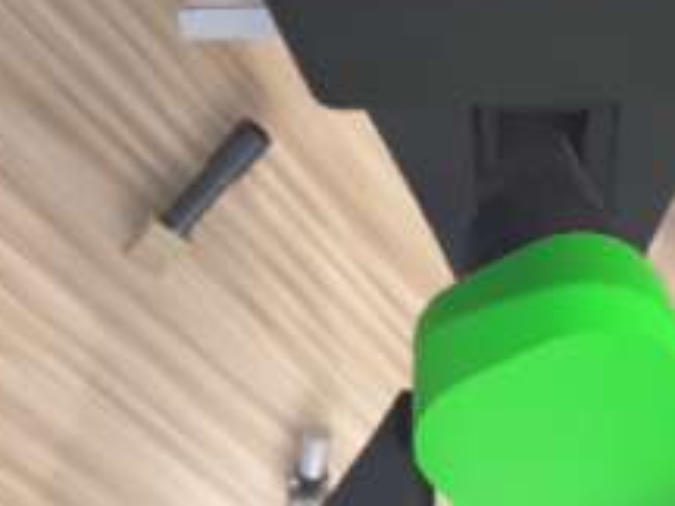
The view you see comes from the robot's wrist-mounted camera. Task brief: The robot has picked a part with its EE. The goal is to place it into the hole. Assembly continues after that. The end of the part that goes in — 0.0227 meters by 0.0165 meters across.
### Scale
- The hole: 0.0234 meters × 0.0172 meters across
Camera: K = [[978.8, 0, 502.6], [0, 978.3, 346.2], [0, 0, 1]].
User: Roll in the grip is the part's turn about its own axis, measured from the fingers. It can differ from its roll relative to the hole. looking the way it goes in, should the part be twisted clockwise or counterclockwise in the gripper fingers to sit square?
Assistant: clockwise
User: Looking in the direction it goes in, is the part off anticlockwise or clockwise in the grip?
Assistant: anticlockwise
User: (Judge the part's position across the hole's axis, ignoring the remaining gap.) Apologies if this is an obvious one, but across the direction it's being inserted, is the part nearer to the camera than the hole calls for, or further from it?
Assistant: nearer
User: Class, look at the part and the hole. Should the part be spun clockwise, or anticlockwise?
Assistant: clockwise
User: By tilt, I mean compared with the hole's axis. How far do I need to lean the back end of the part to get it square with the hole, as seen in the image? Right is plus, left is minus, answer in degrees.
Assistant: -4°
